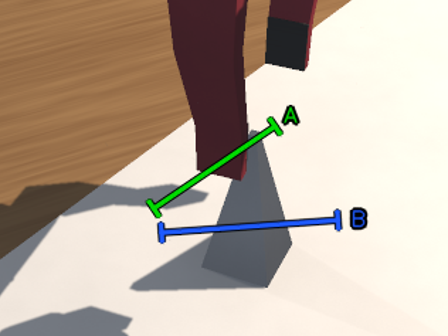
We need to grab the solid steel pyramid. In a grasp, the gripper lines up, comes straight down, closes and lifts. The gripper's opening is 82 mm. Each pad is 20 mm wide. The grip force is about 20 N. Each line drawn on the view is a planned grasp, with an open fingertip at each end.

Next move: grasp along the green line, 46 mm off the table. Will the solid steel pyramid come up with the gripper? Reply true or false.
false
